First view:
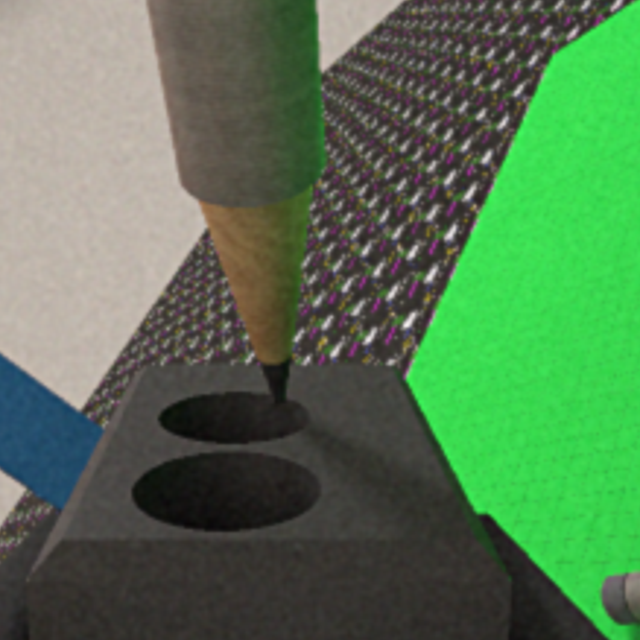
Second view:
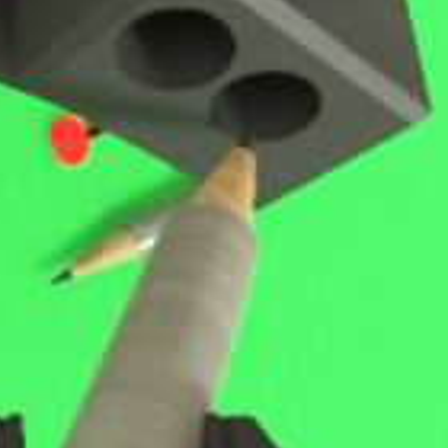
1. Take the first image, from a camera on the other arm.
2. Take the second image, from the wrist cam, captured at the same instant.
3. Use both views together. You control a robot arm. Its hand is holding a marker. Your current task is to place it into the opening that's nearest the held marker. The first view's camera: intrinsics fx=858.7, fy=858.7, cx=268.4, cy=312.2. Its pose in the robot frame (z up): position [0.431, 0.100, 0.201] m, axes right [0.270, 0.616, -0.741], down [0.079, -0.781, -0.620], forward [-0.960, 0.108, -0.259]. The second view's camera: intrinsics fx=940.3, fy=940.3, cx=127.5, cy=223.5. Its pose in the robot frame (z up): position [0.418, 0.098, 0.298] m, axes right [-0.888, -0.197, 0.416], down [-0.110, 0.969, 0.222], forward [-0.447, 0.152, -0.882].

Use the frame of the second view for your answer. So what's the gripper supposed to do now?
Tilt the marker's rear end 12° to the right and 26° away from the viewer, pivoting on its leading end. Shift the marker 2.8 mm to the right and 4.9 mm toward the viewer. Then guide it straight in.
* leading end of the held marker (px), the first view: (279, 400)
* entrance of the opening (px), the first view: (235, 415)
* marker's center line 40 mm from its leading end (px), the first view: (243, 92)
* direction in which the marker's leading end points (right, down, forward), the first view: [0.09, 0.75, 0.65]
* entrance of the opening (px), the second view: (265, 108)
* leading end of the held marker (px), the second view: (250, 135)
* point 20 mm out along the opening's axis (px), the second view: (277, 213)
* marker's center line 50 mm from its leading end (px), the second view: (177, 328)
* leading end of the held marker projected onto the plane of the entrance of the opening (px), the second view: (249, 129)
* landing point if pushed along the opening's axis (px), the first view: (279, 409)
